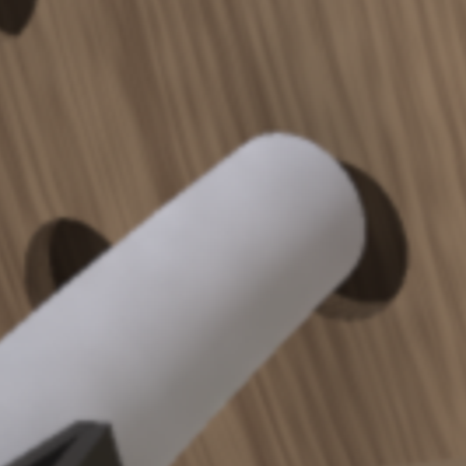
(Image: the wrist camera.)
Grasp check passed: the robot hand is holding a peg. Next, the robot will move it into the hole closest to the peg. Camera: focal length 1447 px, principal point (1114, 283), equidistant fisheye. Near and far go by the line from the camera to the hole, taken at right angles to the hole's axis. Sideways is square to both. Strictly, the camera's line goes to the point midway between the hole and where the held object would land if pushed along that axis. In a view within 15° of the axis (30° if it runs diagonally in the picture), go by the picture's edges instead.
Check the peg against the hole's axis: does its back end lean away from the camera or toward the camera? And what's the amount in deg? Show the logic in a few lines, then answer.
If it were straight, the peg would be seen about 36° from end-on
It's seen about 39° from end-on
Its back end leans 39 - 36 = 3° away from the camera, so its leading end points toward the camera
Final answer: Away, 3°
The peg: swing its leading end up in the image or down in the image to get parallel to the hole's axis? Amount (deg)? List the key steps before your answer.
Leading end at (299, 206)
50 mm back along its center line: (96, 394)
If it were straight, that would be at (85, 352)
The difference has a component of 39.8 px down in the image
At about 9.07 px/mm, that's 39.8 / 9.07 = 4.4 mm
Its back end leans asin(4.4 / 50) = 5° that way, so its leading end points up in the image
Final answer: Down, 5°
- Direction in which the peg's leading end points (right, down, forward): [0.01, -0.45, 0.89]
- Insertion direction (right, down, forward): [0.00, -0.36, 0.93]
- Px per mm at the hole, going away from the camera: 5.6
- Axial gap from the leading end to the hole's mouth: 5.2 mm
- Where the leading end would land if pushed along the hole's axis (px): (317, 195)
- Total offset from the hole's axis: 7.0 mm
